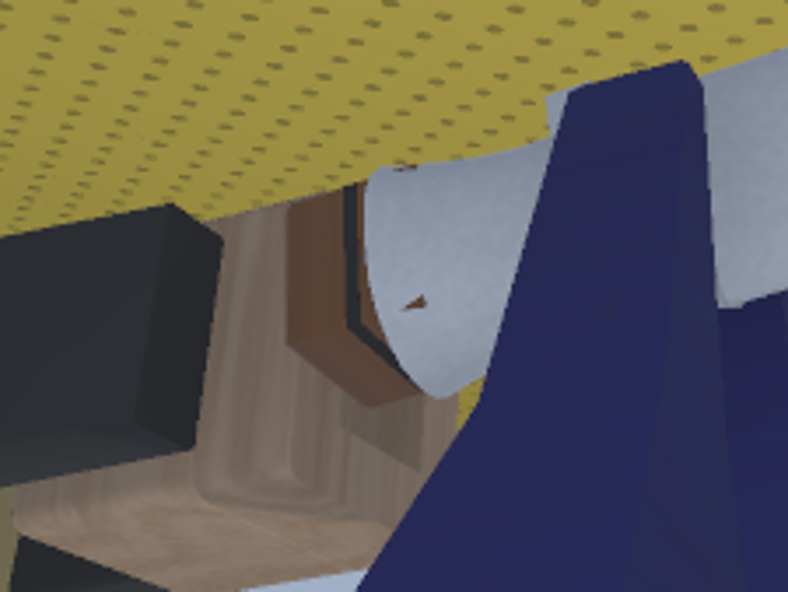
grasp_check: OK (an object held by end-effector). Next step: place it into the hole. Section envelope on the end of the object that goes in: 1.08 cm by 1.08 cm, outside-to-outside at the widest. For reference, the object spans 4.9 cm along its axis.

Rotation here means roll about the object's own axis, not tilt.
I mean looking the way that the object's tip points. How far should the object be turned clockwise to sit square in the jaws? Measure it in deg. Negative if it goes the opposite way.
+5.1
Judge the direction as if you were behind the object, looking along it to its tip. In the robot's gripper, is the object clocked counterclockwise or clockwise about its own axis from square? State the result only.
counterclockwise
